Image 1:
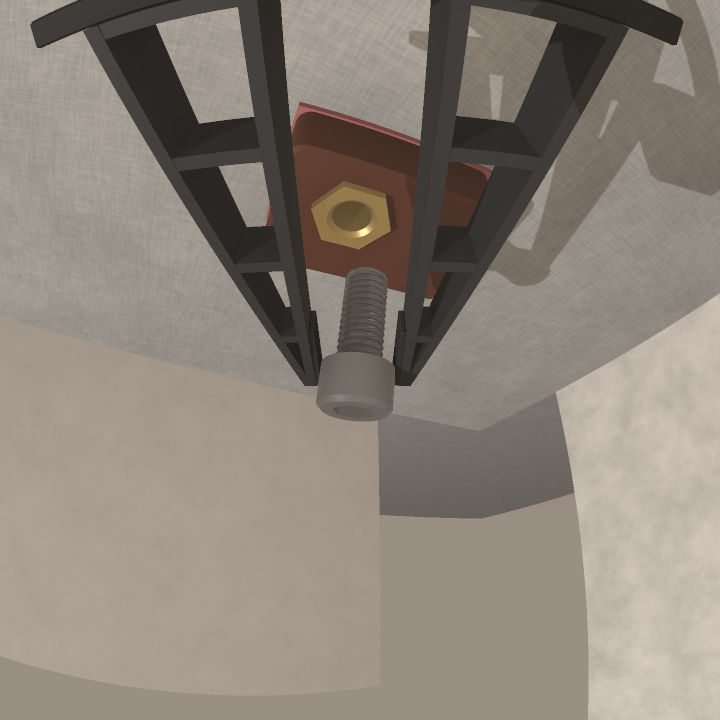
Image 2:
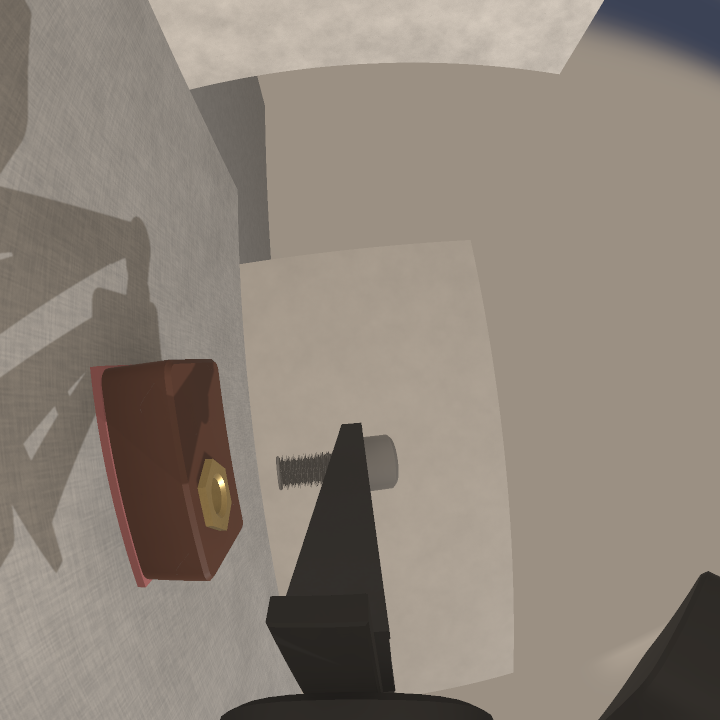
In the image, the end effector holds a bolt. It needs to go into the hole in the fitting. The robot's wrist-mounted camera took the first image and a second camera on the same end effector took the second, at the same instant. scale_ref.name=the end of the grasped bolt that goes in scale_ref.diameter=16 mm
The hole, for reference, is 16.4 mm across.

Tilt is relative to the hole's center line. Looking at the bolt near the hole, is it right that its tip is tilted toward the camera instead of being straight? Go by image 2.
Yes

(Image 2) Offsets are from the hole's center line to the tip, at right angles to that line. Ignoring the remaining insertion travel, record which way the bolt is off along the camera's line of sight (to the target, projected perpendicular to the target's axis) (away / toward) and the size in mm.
Away, 0.8 mm

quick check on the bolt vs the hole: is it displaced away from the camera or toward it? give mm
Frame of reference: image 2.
away from the camera, 0.8 mm

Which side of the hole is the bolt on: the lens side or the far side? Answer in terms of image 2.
the far side

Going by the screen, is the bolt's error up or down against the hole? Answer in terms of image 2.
The error is up on the screen.

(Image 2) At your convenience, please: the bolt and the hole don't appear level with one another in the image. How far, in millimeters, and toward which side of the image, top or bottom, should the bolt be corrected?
Toward the bottom, 8.1 mm
